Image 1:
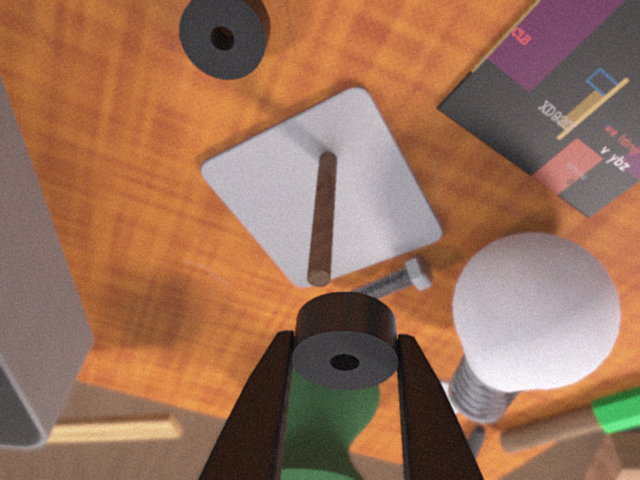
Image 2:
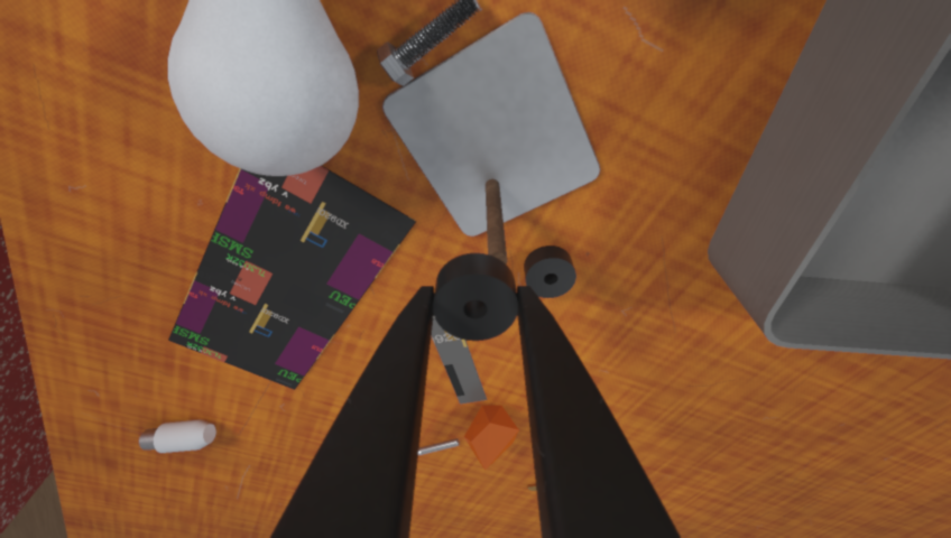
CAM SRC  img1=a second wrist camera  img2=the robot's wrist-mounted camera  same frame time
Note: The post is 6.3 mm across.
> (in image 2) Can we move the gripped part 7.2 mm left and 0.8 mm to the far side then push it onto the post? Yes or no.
No. That move goes the wrong way. Swing the gripped part's tail end 2° to the far side, pivoting on its leading end. Shift the gripped part 7.2 mm right and 0.8 mm to the far side. Then push it straight on.
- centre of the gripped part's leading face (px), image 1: [345, 322]
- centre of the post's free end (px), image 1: [318, 278]
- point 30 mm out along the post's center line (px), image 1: [310, 379]
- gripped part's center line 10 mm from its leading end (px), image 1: [344, 358]
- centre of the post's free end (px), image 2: [497, 260]
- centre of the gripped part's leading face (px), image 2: [475, 286]
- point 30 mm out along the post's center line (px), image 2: [502, 325]
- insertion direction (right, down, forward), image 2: [0.00, -0.59, 0.81]
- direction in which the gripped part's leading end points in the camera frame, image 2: [0.00, -0.56, 0.83]
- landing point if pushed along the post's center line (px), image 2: [475, 259]
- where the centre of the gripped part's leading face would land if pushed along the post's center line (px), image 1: [346, 280]

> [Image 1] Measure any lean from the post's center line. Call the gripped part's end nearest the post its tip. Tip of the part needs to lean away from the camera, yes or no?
Yes

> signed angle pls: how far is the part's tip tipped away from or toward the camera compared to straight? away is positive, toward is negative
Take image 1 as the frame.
-2°
